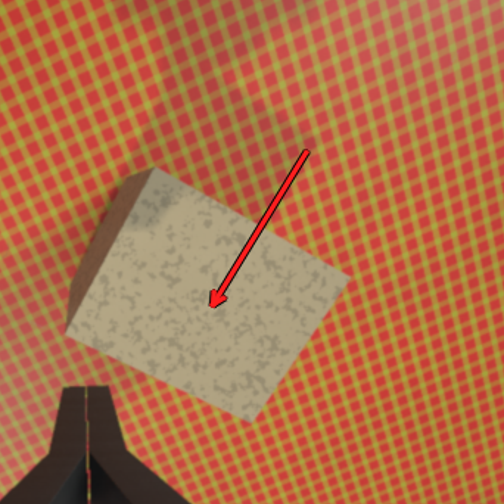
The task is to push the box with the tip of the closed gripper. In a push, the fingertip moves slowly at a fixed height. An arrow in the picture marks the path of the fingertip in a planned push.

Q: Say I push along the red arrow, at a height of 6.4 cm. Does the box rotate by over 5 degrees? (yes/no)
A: yes
